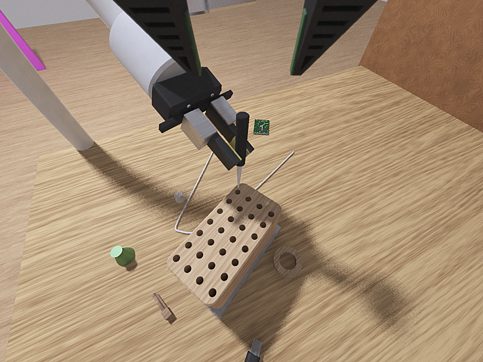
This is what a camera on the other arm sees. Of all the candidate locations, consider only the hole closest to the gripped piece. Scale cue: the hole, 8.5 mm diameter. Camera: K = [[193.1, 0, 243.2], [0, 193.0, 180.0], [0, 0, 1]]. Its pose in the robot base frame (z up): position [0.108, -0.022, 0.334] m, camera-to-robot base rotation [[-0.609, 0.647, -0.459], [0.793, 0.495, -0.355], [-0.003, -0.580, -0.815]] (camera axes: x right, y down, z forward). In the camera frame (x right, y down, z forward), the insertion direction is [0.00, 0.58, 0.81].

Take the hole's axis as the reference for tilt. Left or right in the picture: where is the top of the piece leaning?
Right

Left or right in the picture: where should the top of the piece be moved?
Left

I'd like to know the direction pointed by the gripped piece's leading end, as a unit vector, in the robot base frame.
[0.09, -0.01, -1.00]

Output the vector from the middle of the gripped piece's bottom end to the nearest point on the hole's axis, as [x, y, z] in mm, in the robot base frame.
[-0.1, -1.7, 0.0]

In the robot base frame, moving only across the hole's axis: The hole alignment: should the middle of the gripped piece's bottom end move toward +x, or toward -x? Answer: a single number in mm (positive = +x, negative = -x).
-0.1

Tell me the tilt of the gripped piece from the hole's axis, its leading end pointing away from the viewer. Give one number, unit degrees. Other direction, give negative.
-4

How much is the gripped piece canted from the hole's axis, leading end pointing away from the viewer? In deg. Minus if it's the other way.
-4

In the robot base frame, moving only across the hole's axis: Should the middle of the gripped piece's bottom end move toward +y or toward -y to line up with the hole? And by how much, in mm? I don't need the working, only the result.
-y, 1.7 mm

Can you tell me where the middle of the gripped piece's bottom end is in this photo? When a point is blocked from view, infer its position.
[238, 187]

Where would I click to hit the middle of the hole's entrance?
[237, 192]

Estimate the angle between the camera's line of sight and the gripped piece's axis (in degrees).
37 degrees

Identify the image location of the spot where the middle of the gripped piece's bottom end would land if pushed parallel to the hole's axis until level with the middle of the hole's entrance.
[238, 192]
